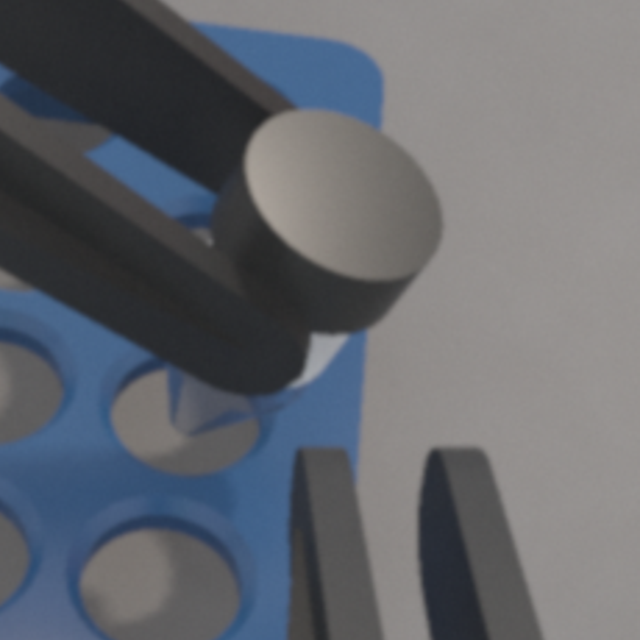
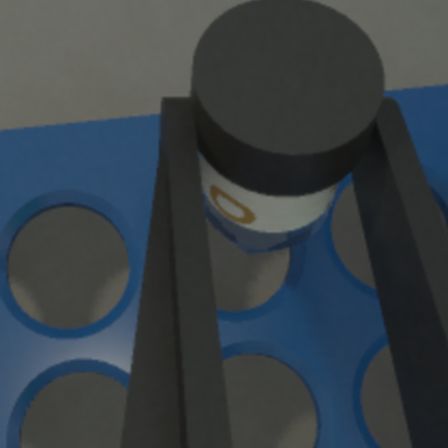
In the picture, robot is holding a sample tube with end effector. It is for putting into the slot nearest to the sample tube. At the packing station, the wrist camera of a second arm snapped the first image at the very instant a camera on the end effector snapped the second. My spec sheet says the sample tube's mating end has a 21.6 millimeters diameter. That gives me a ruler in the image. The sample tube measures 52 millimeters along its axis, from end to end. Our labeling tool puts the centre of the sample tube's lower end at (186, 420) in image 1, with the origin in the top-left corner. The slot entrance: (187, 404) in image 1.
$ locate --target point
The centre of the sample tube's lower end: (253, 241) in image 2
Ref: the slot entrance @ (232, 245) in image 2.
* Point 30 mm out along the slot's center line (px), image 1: (205, 267)
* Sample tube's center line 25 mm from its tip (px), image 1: (255, 321)
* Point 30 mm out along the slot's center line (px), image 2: (255, 215)
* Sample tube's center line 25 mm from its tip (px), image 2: (267, 171)
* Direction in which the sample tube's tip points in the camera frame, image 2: [0.03, 0.58, 0.82]
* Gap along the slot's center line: 0.9 mm
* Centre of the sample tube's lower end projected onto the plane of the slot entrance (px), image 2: (252, 242)
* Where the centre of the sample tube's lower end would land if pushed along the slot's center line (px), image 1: (186, 424)
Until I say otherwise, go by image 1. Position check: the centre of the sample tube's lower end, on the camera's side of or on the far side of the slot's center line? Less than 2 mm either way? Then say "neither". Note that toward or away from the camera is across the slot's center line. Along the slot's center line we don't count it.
Camera's side
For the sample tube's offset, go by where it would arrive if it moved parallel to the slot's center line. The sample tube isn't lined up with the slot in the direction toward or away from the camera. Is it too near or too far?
Too near
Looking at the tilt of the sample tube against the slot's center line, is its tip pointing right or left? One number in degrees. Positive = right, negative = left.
-17
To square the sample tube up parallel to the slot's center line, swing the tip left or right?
Right
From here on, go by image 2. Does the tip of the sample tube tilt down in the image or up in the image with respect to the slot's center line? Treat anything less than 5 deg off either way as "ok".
Down
